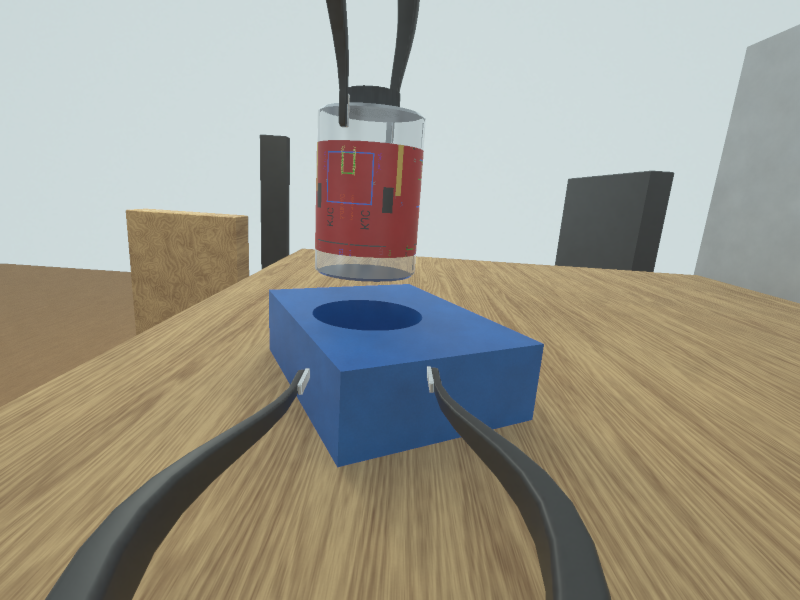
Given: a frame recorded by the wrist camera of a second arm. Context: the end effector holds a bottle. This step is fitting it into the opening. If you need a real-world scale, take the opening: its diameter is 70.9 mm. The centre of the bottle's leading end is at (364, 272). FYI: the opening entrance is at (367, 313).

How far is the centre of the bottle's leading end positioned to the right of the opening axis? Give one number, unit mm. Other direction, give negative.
-3.3
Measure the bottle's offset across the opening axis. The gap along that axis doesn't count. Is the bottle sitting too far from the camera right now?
Yes
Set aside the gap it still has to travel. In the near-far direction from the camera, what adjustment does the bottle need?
Move it nearer the camera.
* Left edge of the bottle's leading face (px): (318, 269)
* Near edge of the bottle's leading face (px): (364, 281)
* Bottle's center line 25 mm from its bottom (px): (366, 234)
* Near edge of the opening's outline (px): (367, 330)
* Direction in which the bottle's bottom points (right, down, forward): [-0.07, 0.97, 0.24]
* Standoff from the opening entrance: 24.7 mm
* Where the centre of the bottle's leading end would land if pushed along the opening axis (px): (363, 307)
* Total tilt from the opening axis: 0.0 deg
